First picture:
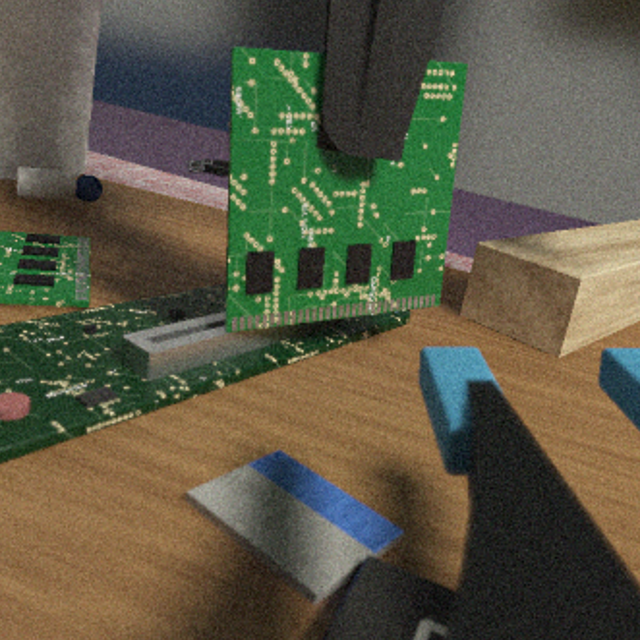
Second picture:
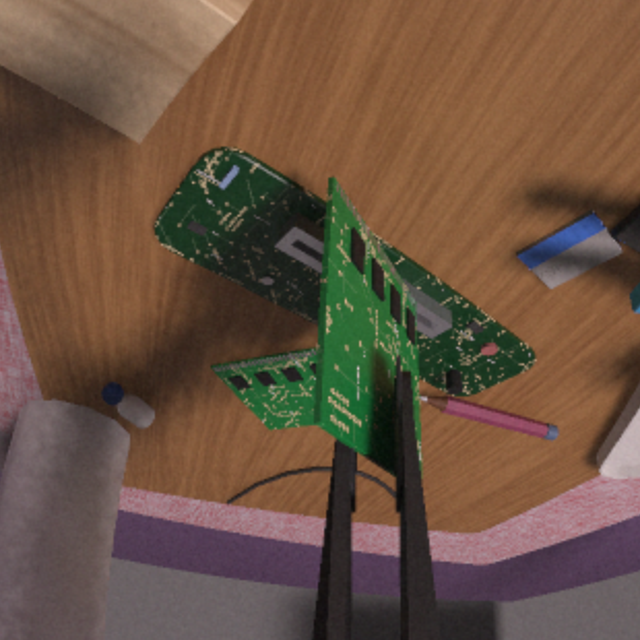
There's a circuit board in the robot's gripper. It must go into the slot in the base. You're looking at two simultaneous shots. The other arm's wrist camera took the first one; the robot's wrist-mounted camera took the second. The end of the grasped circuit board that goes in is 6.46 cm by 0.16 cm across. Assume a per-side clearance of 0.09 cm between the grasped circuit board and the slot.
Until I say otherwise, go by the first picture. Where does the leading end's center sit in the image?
[340, 317]

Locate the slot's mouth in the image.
[251, 316]

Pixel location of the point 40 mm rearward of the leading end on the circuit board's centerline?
[350, 172]

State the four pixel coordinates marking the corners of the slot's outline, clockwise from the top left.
[145, 338], [323, 295], [331, 299], [154, 343]

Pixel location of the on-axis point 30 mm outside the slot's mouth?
[267, 209]

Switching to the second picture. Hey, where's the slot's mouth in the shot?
[371, 288]

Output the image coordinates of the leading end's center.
[378, 246]

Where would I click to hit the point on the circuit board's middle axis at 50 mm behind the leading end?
[379, 396]

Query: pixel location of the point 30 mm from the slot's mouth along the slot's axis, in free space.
[371, 360]

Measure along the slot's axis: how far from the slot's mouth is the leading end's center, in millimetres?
3.9 mm

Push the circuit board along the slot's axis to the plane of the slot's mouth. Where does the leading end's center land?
[378, 238]

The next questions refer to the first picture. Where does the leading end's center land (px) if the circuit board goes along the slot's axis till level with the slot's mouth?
[337, 330]

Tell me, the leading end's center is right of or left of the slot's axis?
right

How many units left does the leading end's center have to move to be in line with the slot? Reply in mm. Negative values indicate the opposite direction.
24.0

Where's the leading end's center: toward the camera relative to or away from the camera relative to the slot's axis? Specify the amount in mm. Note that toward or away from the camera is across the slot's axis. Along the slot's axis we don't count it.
toward, 0.4 mm

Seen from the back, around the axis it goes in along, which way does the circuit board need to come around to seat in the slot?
Counterclockwise

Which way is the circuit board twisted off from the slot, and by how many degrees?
Clockwise, 24°

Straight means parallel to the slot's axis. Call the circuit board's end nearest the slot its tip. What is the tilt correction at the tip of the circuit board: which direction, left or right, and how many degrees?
Left, 6°

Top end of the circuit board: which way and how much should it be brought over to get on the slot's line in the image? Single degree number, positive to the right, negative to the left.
6°

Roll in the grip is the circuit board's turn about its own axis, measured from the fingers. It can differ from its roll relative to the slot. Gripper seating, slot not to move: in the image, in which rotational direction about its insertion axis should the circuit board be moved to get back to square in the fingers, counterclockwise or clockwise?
Clockwise

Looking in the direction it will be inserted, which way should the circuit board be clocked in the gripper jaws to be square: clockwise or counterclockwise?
Clockwise
